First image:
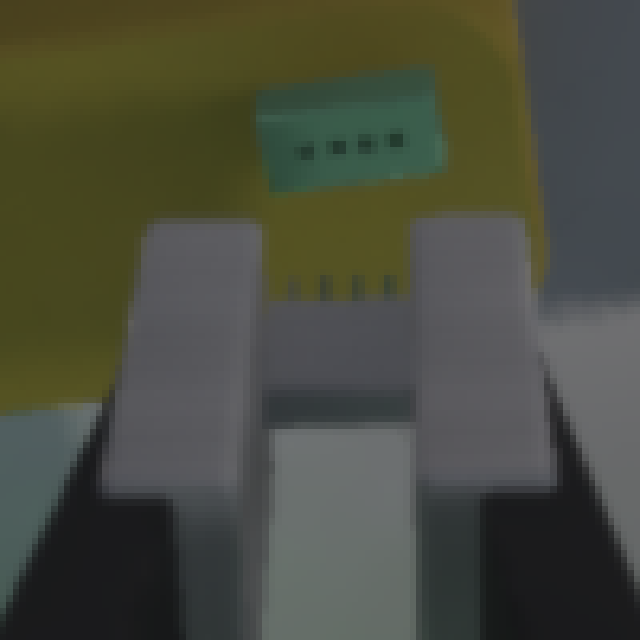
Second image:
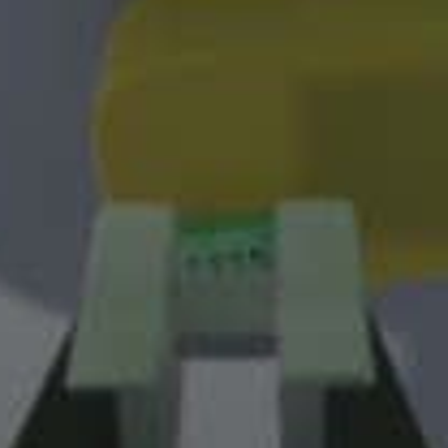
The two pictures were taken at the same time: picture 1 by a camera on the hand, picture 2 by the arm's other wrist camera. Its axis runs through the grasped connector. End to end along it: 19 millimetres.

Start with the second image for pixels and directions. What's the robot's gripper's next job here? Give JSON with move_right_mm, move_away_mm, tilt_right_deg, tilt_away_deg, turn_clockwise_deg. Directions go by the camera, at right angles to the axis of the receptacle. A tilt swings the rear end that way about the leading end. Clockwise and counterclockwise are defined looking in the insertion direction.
{"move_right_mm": -0.5, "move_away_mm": 6.5, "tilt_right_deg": 0, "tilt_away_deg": 0, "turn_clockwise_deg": -7}
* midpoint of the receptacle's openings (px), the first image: [350, 146]
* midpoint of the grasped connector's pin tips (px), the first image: [340, 280]
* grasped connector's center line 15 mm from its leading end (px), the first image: [338, 378]
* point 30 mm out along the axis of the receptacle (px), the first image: [347, 331]
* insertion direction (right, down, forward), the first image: [0.00, -0.49, 0.87]
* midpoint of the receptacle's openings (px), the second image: [225, 259]
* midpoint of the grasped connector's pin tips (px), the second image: [229, 259]
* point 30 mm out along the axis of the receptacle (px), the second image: [220, 392]
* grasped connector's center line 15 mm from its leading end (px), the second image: [228, 326]
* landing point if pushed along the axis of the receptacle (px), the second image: [231, 215]
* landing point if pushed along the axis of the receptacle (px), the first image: [342, 214]
